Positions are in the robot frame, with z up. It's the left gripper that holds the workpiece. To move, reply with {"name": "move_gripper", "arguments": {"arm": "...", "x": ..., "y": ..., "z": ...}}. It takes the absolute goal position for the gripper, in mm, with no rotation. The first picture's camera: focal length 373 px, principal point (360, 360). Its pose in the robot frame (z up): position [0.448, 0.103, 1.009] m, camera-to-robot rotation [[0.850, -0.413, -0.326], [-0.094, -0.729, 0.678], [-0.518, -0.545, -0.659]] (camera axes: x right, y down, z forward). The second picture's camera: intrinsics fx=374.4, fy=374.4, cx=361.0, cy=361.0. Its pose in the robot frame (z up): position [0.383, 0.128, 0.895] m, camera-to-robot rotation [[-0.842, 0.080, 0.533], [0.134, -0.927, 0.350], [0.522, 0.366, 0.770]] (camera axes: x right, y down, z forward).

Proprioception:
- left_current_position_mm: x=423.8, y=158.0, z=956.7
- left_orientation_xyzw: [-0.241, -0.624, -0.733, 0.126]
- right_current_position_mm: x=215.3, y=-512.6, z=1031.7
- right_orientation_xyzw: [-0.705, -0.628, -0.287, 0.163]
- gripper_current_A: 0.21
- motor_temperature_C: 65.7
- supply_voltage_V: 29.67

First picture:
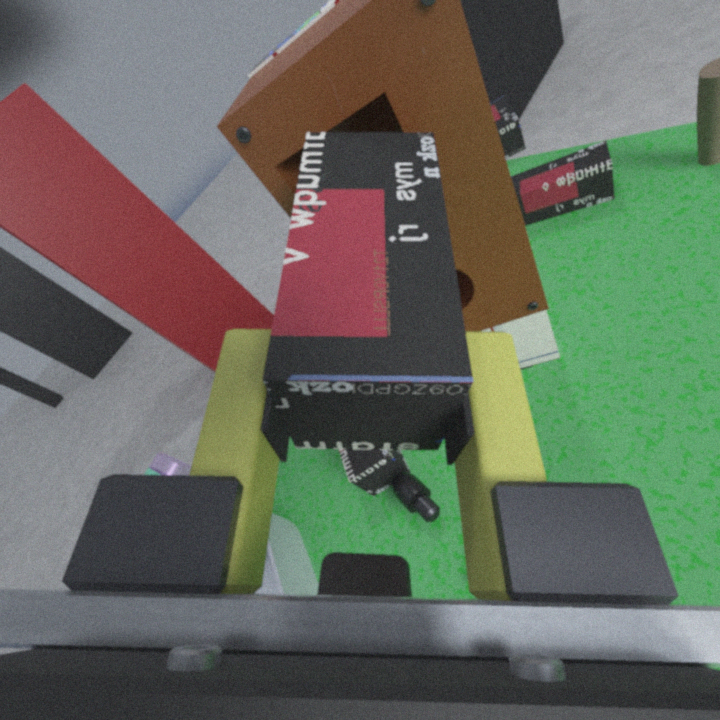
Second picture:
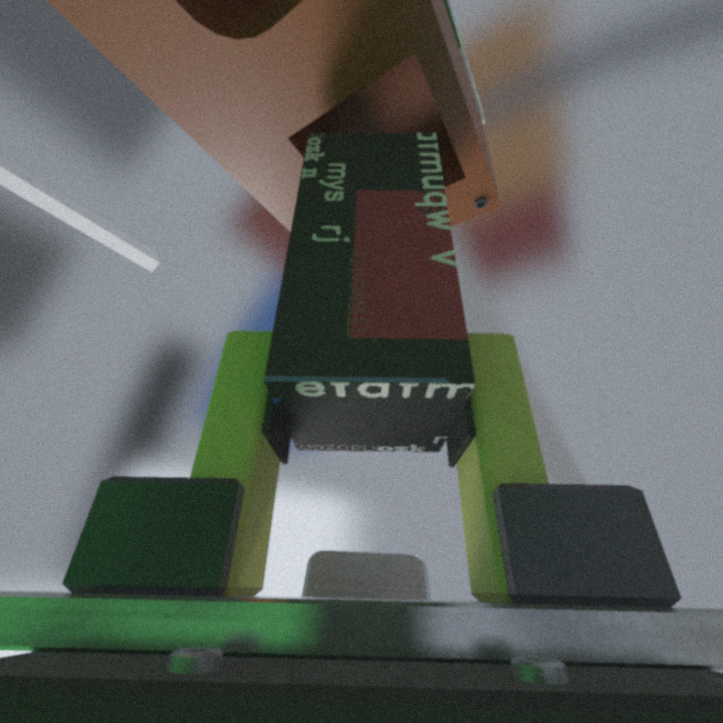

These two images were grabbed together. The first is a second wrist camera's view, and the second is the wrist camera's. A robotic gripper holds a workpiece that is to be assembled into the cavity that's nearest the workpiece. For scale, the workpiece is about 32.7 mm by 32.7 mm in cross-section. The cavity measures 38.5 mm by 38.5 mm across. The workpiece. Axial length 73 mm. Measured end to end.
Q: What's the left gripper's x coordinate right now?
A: 423.8

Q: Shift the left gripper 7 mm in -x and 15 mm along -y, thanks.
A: {"name": "move_gripper", "arguments": {"arm": "left", "x": 416.8, "y": 143.0, "z": 956.7}}

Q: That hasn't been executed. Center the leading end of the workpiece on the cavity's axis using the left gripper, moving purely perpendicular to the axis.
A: {"name": "move_gripper", "arguments": {"arm": "left", "x": 419.0, "y": 158.8, "z": 954.7}}
